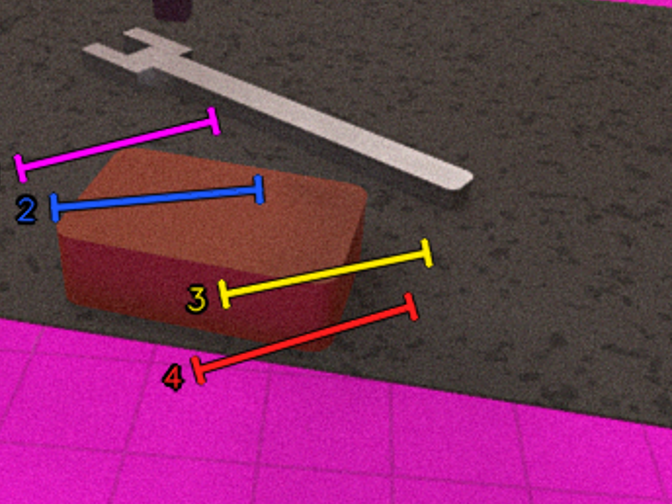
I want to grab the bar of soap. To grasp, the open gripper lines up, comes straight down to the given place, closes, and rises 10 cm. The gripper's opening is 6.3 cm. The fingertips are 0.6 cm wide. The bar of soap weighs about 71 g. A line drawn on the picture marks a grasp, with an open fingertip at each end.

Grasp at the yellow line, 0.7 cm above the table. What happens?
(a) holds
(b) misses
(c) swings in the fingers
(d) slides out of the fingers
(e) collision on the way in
e
